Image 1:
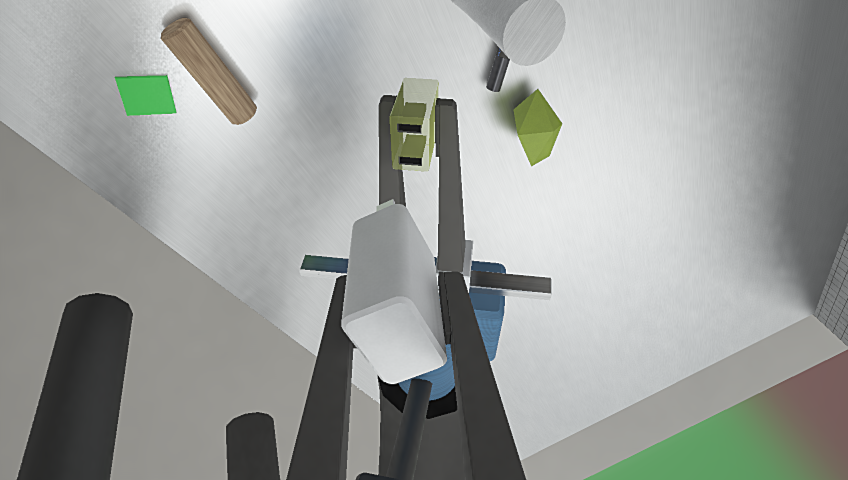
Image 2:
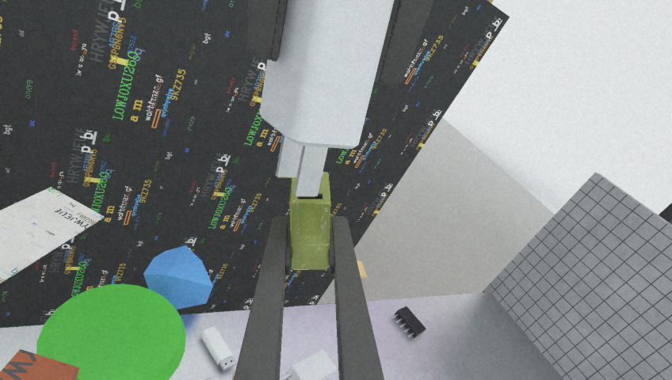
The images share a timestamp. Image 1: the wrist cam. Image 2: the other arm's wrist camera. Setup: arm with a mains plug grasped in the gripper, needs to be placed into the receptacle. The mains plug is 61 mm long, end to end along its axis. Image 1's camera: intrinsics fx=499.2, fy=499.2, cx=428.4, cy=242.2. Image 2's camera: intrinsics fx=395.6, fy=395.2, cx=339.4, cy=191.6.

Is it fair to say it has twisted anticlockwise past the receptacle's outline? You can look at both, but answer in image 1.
Yes
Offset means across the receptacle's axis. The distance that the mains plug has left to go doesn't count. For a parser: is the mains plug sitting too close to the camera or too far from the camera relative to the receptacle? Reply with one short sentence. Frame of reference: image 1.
It is too far from the camera.
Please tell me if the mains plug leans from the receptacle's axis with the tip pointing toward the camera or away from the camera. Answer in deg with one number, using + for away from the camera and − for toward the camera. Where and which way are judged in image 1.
12.3
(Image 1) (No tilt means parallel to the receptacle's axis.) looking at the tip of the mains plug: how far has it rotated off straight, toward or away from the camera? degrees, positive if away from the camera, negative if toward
+12.3°
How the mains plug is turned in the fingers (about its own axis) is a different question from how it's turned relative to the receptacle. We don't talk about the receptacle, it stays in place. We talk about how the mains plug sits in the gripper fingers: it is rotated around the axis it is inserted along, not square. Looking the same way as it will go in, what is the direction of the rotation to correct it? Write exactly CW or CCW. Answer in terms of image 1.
CW
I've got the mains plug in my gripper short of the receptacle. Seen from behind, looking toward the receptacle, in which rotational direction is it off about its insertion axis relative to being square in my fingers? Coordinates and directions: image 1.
Counter-clockwise
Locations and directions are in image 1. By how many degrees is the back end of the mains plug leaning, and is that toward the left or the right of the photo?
8.0°, toward the right.
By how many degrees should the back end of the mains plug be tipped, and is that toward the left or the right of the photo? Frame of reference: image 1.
8.0°, toward the left.
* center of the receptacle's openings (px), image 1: [409, 145]
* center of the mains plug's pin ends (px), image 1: [394, 218]
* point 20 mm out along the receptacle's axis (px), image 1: [399, 180]
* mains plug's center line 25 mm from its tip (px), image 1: [394, 260]
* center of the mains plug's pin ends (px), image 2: [295, 186]
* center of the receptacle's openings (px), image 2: [310, 186]
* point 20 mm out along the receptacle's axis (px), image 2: [310, 130]
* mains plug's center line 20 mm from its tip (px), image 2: [309, 114]
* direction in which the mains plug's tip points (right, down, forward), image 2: [-0.22, 0.91, 0.35]
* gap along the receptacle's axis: 0.0128 m
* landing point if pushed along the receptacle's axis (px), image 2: [296, 224]
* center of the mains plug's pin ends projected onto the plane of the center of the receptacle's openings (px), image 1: [400, 195]
